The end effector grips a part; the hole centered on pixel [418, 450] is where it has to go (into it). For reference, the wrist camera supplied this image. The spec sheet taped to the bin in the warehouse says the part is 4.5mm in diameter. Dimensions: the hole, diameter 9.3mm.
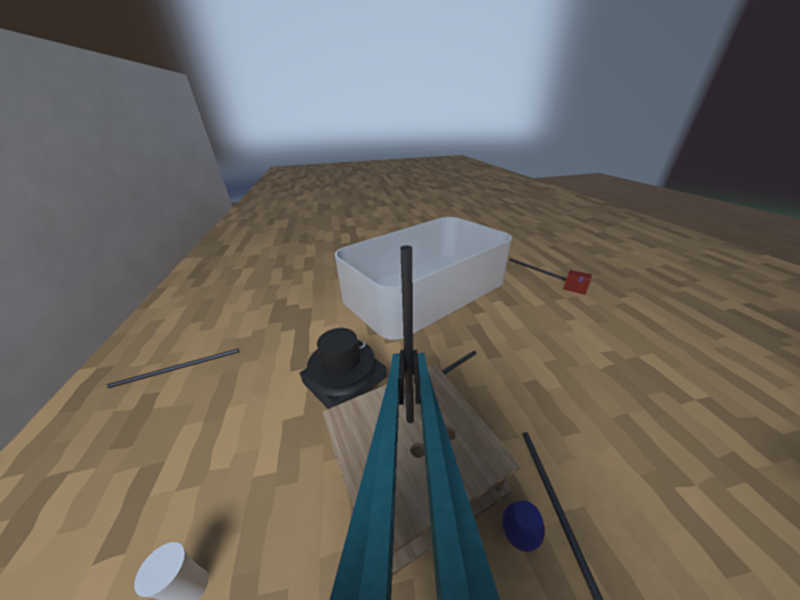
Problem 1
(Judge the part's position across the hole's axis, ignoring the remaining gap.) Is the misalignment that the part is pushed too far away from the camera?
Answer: Yes
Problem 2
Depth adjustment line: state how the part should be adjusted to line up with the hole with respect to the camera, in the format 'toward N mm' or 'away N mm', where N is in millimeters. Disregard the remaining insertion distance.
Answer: toward 6.5 mm
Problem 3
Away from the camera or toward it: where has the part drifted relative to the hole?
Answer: Away from it
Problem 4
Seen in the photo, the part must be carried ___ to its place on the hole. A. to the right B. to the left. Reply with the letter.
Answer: A
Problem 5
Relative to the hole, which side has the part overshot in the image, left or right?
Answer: Left
